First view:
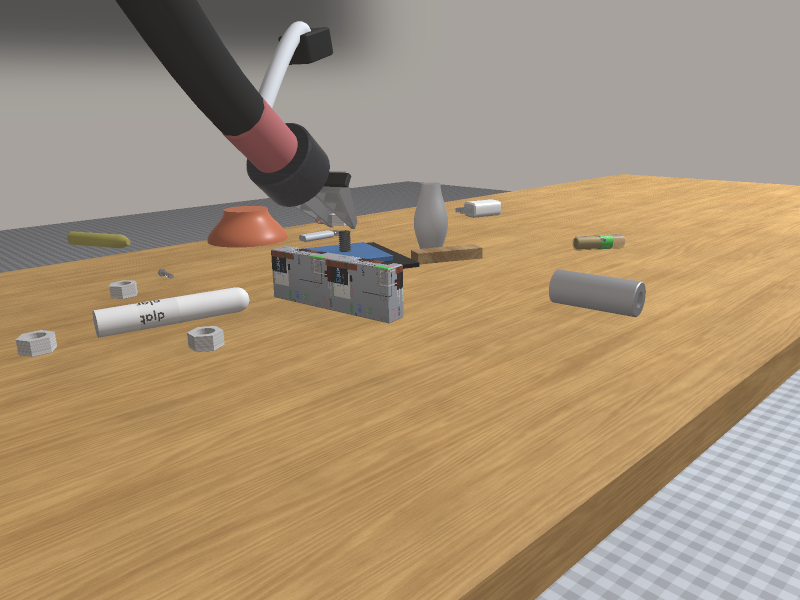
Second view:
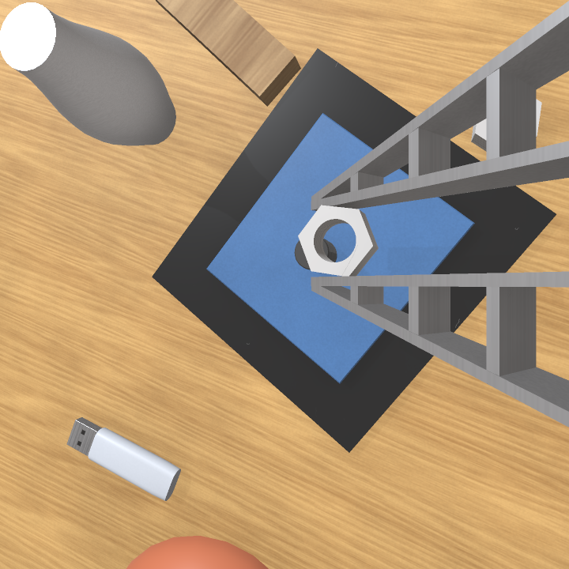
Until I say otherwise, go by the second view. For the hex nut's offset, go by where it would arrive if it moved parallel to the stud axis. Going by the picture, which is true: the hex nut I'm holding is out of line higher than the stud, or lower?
higher

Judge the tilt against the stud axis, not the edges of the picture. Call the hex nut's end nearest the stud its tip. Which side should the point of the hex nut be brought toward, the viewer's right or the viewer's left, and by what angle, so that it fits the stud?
The viewer's left, 5°

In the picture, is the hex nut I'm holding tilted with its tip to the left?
No

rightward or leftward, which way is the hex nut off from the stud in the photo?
rightward

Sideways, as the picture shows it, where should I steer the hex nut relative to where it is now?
Further left

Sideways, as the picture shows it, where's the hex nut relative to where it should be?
Too far right
